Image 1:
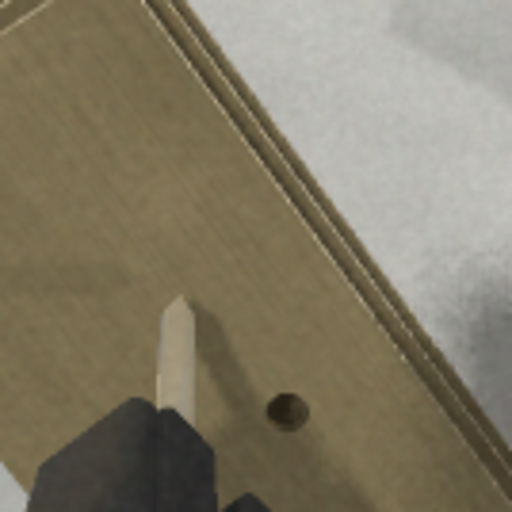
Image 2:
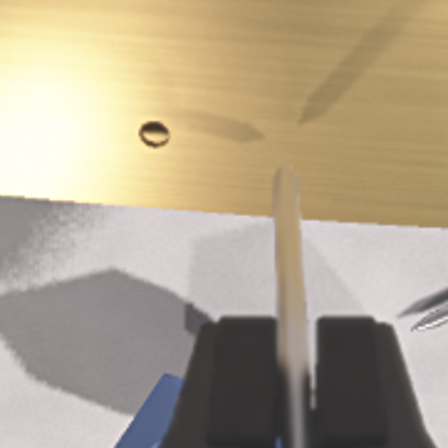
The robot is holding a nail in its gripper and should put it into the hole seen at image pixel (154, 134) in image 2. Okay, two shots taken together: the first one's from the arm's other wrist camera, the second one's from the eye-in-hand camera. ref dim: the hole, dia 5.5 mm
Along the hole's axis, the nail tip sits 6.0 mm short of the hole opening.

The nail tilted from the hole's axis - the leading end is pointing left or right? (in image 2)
Left
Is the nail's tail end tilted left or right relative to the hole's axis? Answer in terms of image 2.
Right
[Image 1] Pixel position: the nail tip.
(178, 298)
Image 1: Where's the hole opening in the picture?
(287, 413)
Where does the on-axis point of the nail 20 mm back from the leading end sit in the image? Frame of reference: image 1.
(176, 378)
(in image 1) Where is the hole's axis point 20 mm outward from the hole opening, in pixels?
(299, 504)
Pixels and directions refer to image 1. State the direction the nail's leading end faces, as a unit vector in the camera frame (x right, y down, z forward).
[0.02, -0.22, 0.97]
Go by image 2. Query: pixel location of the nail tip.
(284, 160)
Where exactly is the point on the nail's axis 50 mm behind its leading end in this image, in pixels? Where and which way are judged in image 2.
(294, 376)
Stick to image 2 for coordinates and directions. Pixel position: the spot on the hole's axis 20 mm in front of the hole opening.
(135, 198)
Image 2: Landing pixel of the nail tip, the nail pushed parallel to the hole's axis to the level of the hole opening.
(285, 142)
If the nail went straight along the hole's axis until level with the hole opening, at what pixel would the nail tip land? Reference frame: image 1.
(178, 276)
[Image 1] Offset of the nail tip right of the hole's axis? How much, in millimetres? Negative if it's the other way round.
-12.0
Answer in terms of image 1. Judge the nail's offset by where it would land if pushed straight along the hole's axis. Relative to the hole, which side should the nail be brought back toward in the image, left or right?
Right
